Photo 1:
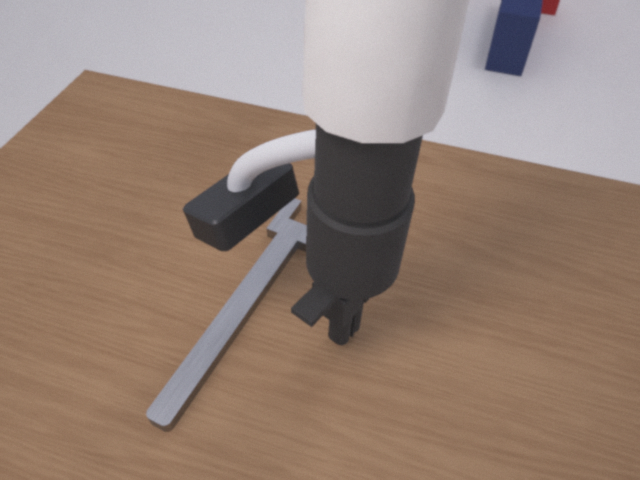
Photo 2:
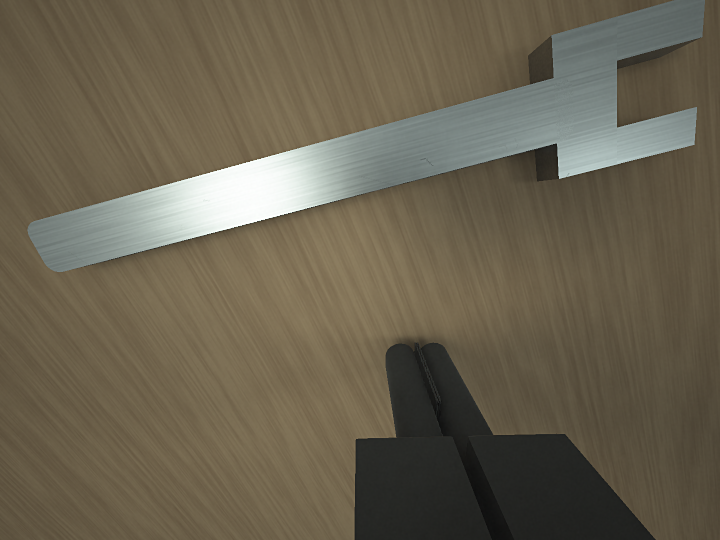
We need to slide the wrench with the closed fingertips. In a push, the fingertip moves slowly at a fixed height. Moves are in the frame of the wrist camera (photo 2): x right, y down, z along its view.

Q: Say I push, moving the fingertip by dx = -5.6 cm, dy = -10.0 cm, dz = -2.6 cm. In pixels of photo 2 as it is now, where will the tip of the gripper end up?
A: (249, 61)

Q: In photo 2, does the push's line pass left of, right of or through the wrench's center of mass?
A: Left of it

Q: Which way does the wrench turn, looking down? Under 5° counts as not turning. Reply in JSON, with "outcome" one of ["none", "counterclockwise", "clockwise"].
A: {"outcome": "clockwise"}
